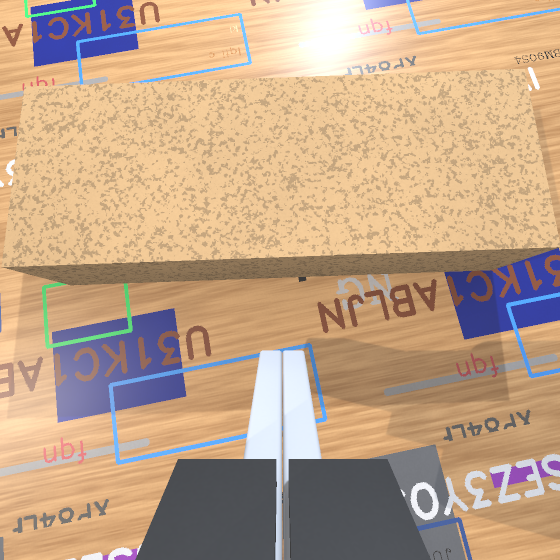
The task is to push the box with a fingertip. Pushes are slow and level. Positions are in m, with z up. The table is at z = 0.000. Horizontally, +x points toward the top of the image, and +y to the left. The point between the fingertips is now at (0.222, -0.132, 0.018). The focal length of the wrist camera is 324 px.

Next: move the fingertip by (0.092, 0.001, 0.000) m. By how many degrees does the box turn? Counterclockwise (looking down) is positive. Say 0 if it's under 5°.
0

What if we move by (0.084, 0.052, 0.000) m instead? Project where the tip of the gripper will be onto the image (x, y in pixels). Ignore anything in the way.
(161, 173)

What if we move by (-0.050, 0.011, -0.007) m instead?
(252, 510)
